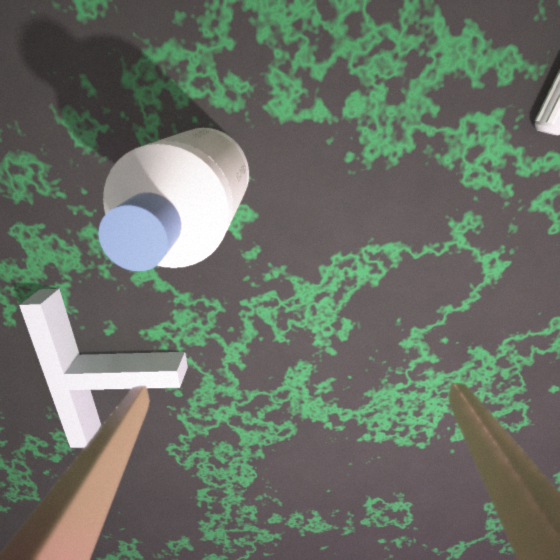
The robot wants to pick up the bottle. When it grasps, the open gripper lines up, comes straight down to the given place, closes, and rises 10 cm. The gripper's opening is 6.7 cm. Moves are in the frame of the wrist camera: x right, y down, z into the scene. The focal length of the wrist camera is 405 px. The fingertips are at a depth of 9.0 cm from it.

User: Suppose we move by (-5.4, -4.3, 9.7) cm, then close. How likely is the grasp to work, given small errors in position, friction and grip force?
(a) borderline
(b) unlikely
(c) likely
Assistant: a
